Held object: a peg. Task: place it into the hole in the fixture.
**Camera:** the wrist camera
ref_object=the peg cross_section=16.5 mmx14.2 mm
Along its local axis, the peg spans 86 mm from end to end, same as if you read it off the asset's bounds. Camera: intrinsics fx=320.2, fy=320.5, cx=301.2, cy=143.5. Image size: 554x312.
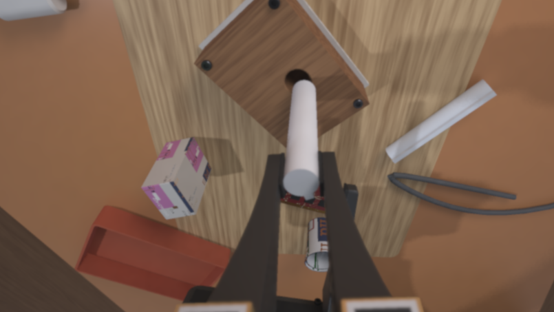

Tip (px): [304, 91]
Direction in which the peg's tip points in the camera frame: [0.02, -0.56, 0.83]
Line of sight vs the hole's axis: 27 deg
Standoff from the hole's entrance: 2.9 mm
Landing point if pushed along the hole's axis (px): [304, 88]
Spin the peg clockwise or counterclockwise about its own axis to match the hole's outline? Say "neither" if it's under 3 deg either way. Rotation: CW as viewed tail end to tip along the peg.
Counterclockwise
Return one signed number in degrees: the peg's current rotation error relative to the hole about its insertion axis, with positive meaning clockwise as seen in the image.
16
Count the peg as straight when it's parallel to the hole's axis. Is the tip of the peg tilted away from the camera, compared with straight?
Yes
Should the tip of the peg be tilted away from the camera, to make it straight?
No
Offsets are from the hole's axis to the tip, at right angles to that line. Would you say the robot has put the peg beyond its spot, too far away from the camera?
Yes
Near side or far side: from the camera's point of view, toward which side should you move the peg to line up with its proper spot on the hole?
Near side
